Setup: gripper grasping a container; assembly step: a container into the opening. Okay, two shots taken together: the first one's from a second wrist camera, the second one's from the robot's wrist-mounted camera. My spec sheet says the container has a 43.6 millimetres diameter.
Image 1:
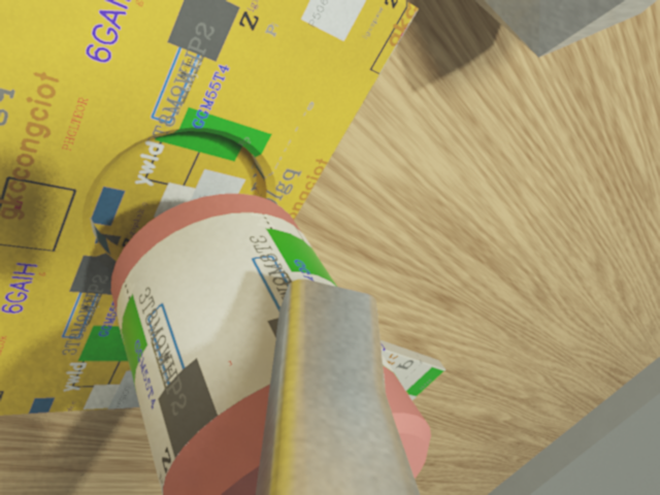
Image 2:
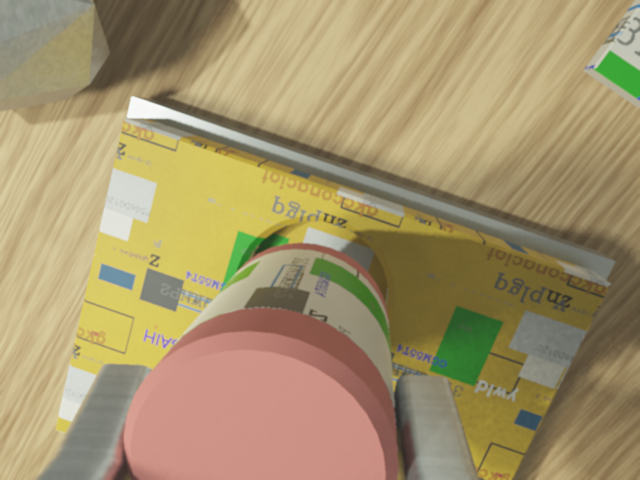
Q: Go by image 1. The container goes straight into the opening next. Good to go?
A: Yes. It's lined up and straight, so push it straight in.
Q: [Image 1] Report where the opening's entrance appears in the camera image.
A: [186, 213]
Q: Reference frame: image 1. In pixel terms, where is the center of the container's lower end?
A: [210, 267]
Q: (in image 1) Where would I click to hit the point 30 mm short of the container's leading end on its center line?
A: [256, 369]
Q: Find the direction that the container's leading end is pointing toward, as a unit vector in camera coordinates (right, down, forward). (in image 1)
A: [-0.44, -0.63, 0.64]
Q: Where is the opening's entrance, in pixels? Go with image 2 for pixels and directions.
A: [313, 295]
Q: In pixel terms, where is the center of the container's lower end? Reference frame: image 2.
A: [304, 321]
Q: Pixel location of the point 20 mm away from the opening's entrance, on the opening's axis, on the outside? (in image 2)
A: [304, 320]
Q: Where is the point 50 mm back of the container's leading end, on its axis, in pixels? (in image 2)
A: [266, 434]
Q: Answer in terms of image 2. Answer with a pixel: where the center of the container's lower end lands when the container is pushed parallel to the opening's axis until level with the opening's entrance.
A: [313, 295]
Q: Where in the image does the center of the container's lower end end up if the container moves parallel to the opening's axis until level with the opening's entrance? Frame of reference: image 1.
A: [186, 214]
